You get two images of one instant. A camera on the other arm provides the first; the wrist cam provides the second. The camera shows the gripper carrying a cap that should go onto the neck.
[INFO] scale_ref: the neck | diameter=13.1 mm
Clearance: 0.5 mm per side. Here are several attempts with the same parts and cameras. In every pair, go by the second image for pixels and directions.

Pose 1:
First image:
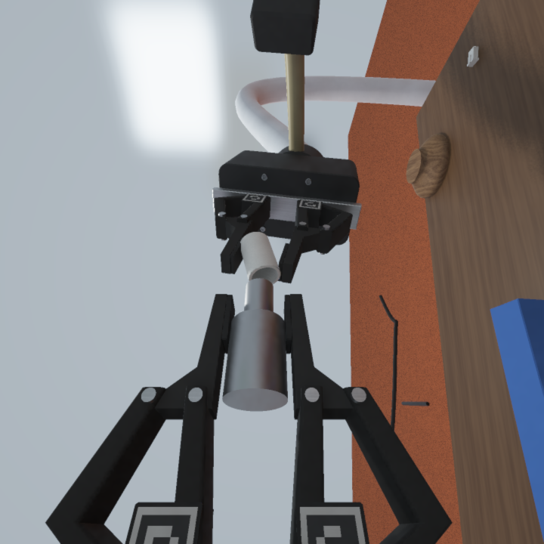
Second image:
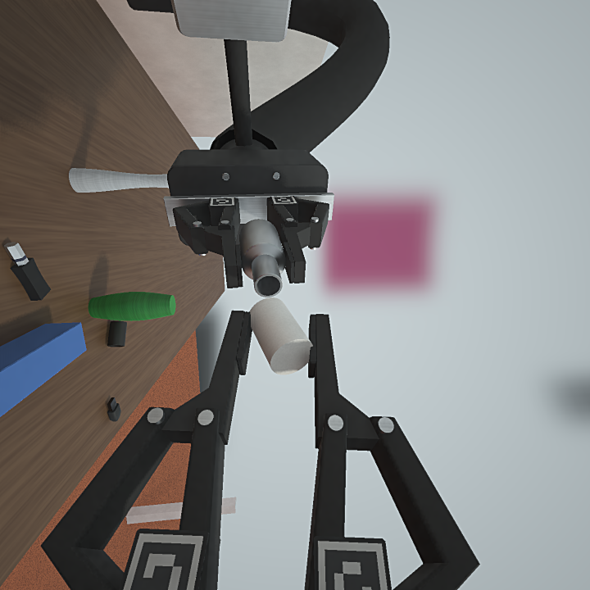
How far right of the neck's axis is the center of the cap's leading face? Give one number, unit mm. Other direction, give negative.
-2.9

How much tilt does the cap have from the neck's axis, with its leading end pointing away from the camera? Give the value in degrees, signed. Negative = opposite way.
-2

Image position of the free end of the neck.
(268, 286)

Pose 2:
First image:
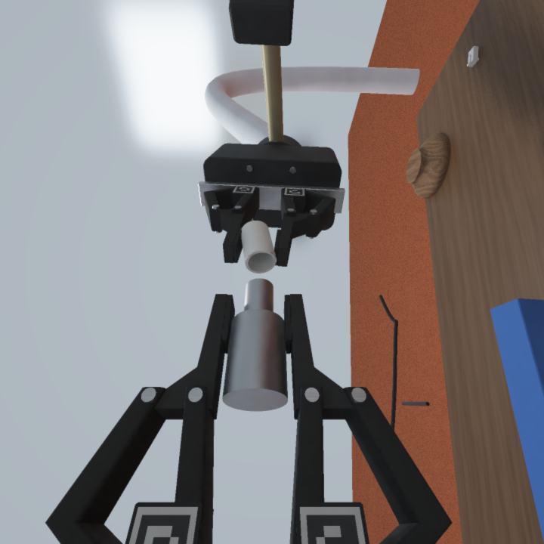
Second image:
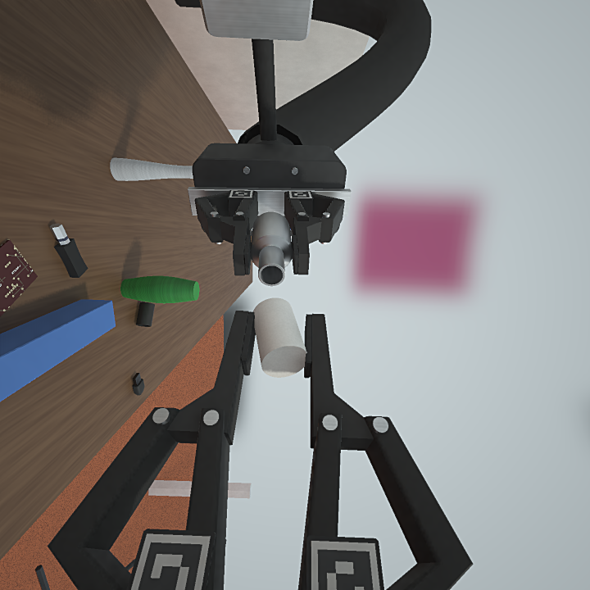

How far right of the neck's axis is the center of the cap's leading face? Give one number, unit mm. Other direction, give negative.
+0.2

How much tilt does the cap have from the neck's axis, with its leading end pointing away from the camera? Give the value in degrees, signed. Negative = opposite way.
-2

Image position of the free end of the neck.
(271, 275)

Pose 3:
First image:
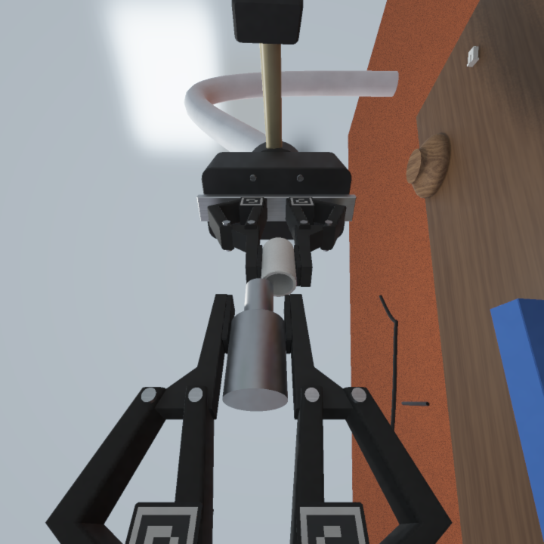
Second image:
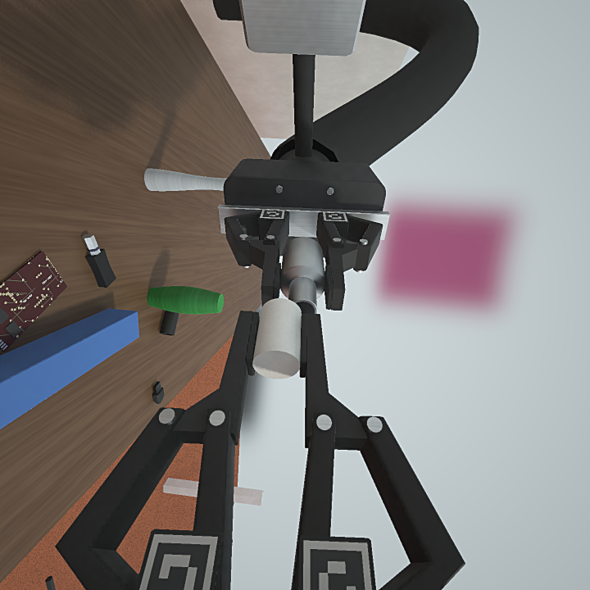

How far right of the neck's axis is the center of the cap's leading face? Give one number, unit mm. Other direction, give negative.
-9.1

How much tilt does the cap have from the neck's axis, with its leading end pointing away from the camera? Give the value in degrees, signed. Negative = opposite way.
-6

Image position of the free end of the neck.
(302, 311)

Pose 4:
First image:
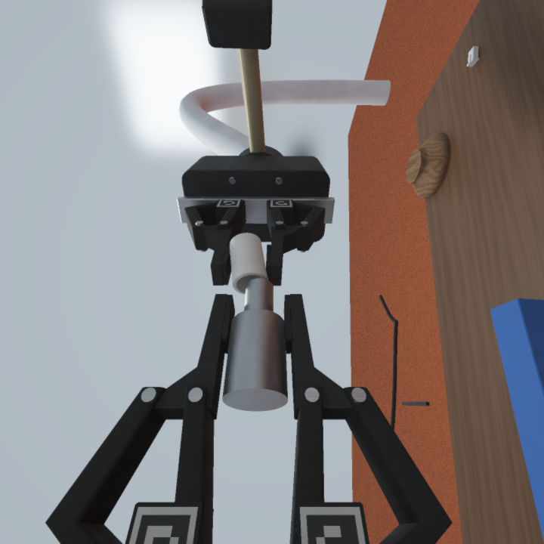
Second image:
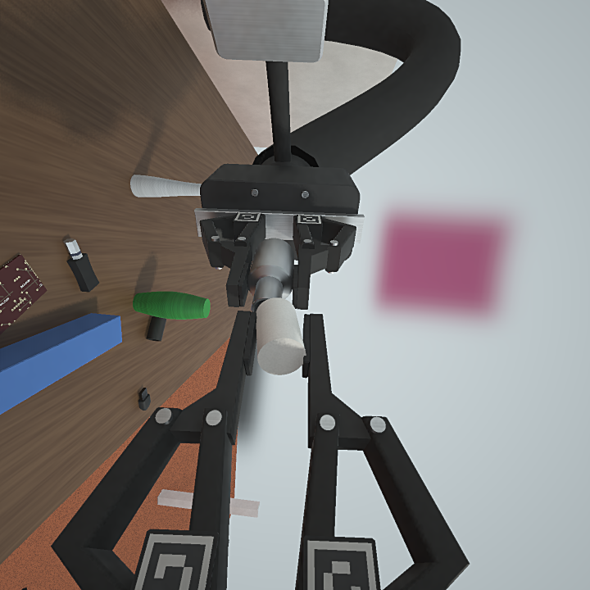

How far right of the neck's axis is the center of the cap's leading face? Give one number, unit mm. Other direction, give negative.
+4.5

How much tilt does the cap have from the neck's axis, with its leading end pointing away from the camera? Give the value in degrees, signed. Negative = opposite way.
+5

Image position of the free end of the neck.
(265, 310)
